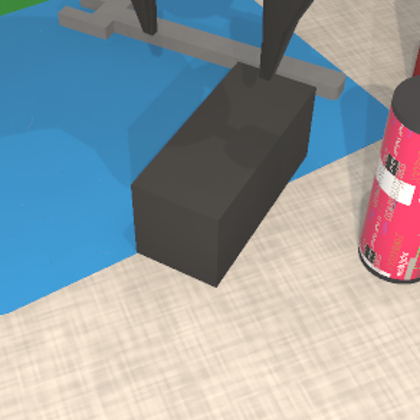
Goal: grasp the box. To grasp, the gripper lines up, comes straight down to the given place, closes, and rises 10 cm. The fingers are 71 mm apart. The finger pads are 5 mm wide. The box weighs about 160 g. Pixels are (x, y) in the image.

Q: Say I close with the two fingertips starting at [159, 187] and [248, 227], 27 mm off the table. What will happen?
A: It's held firmly, and lifts cleanly.
